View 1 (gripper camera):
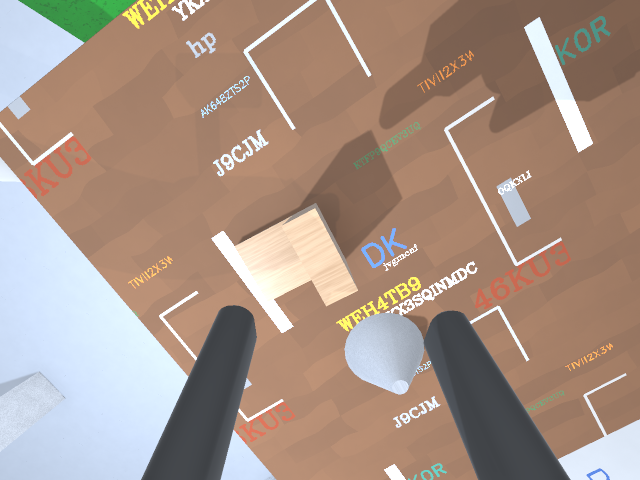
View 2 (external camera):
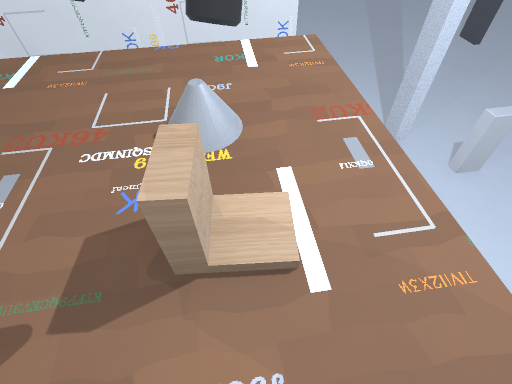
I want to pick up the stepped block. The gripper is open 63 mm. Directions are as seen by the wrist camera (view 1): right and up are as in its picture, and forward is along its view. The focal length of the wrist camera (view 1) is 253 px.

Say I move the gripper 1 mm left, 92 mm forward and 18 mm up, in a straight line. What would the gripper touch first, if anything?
Nothing

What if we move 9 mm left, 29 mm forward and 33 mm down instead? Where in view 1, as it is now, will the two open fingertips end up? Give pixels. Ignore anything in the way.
[252, 372] and [381, 375]

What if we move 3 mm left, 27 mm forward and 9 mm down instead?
[263, 325] and [395, 328]

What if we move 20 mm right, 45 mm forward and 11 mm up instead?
[313, 276] and [428, 279]

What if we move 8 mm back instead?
[250, 332] and [434, 336]

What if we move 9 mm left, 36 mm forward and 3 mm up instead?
[256, 296] and [378, 299]

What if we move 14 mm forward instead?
[264, 313] and [411, 317]

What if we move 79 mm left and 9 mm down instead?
[43, 349] and [214, 353]

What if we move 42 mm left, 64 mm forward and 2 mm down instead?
[214, 292] and [315, 295]
